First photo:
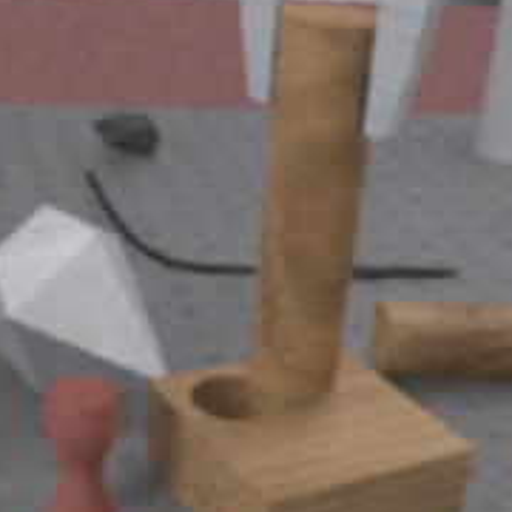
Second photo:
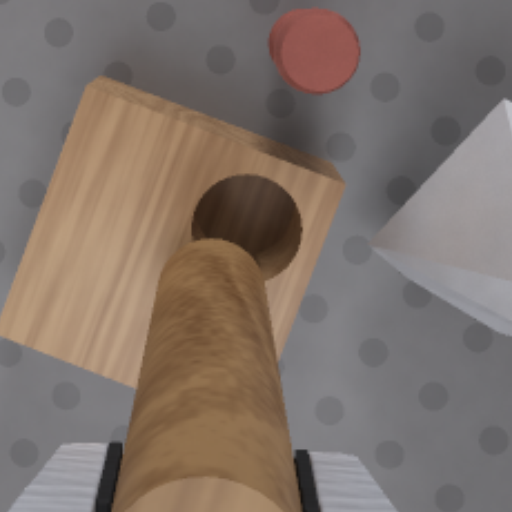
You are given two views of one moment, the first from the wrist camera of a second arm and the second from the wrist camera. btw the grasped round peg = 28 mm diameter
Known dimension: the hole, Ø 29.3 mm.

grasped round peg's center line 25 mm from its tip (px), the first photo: x=301, y=301
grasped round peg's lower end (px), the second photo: x=211, y=292
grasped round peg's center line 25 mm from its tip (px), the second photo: x=210, y=331
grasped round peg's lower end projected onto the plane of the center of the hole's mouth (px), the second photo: x=211, y=284
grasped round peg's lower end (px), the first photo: x=292, y=375
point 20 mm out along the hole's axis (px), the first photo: x=242, y=338
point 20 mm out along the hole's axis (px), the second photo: x=249, y=252
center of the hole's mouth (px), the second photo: x=246, y=229
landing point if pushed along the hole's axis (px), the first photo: x=290, y=392
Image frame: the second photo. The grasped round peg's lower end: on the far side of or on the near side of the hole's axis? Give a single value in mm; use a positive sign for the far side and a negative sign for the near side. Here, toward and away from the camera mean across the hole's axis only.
14.4
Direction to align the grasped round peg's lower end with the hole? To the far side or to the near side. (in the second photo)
near side
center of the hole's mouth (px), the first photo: x=237, y=397
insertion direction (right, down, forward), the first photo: [-0.10, 0.86, 0.50]
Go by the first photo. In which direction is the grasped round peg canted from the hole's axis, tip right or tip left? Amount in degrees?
0 degrees
